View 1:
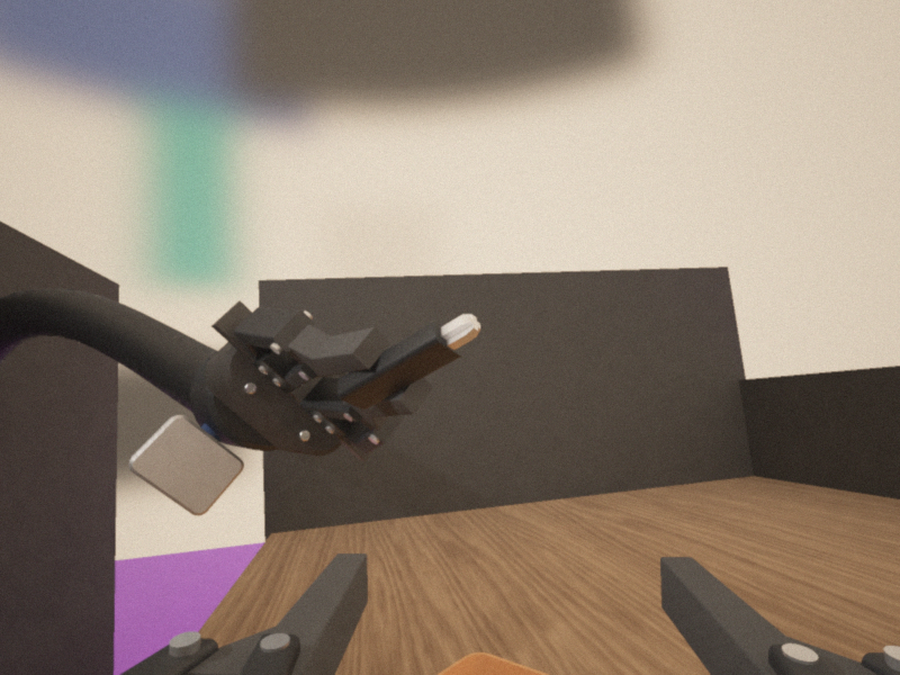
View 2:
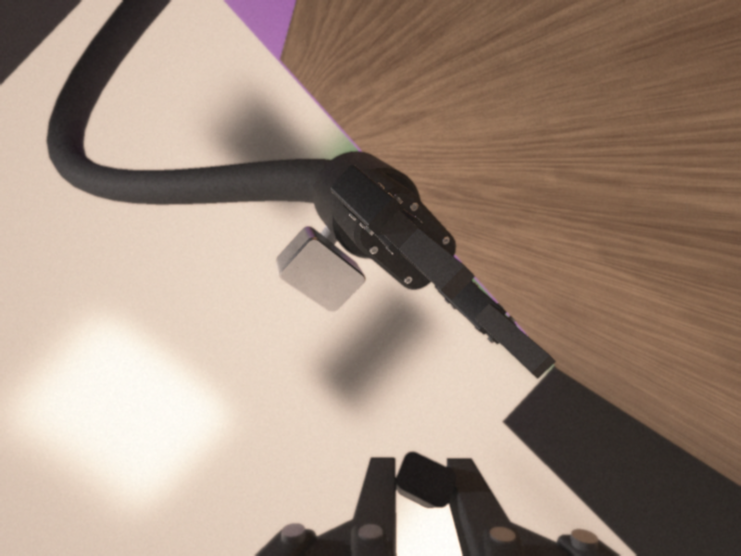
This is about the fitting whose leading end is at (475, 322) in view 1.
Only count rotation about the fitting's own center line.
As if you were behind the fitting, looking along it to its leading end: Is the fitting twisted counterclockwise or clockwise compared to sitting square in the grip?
clockwise

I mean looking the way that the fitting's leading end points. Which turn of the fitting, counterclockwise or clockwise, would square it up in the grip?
counterclockwise

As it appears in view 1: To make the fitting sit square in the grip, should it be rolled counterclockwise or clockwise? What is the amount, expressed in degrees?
24.0° clockwise

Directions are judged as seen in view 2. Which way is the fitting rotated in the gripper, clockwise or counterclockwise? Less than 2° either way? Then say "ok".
clockwise
